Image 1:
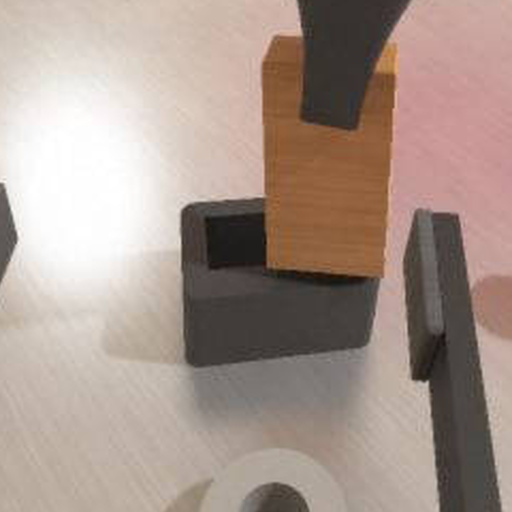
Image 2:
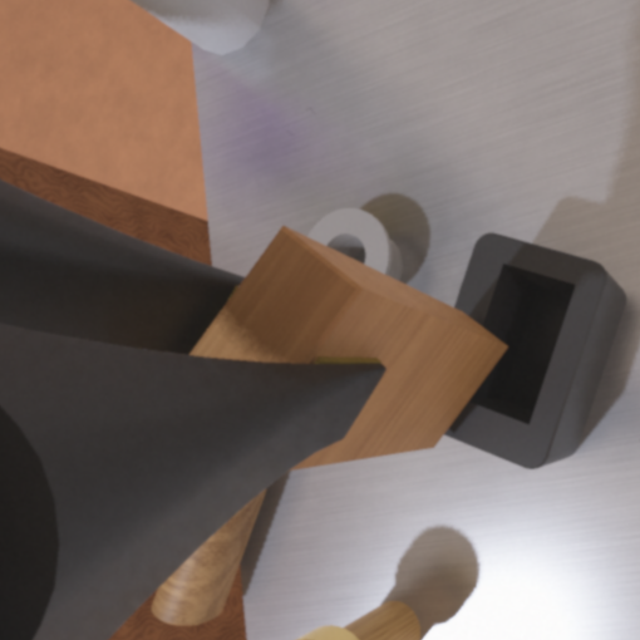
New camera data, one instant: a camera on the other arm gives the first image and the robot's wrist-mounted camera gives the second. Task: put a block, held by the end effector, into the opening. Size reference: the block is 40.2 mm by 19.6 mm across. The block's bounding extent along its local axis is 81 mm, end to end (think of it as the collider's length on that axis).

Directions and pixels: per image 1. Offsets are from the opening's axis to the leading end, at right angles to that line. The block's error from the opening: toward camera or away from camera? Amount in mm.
Toward camera, 12 mm.
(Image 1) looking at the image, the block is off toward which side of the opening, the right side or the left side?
the right side
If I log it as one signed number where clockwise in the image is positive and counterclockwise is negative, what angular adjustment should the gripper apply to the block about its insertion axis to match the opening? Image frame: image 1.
-17.7°
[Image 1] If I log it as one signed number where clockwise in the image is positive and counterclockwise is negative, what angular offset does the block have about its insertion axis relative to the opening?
17.7°
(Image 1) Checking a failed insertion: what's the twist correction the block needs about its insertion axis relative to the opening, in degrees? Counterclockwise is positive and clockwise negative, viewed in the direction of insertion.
17.7°
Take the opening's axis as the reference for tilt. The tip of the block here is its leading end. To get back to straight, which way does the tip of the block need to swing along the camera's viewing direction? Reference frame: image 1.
Away from the camera
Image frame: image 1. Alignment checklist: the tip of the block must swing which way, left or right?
left
